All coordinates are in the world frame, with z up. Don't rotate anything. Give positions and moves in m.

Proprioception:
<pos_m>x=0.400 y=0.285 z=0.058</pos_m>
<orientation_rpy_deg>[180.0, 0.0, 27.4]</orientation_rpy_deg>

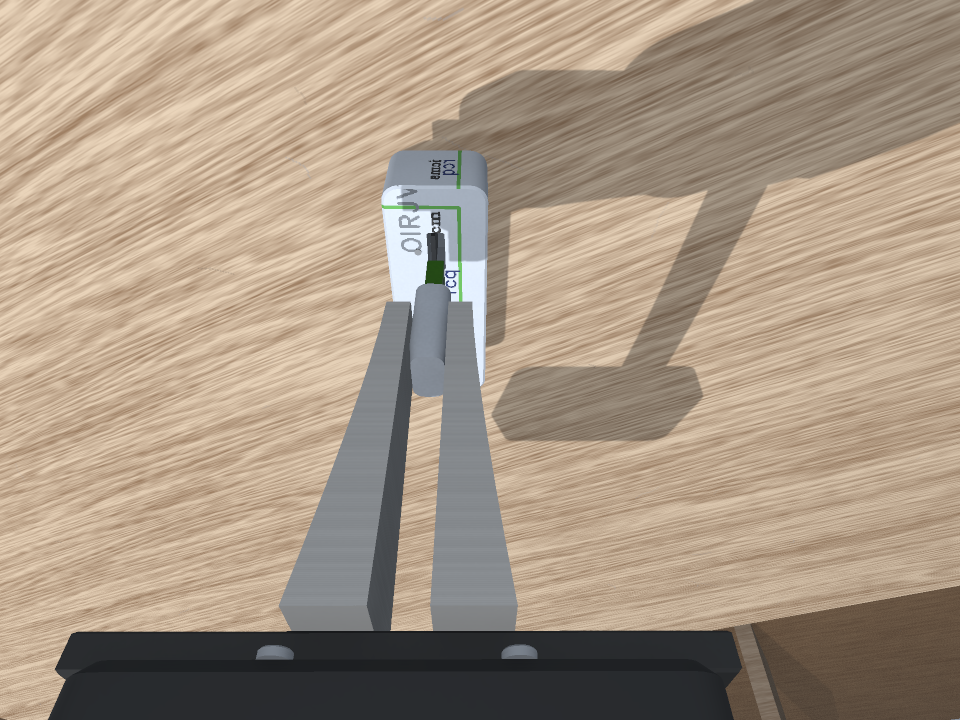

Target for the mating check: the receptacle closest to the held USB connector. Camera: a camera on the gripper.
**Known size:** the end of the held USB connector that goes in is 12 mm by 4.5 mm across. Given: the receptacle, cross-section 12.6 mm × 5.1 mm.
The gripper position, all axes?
x=0.400 y=0.285 z=0.058
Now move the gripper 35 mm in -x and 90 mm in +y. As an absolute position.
x=0.365 y=0.375 z=0.058
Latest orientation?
[180.0, 0.0, 27.4]
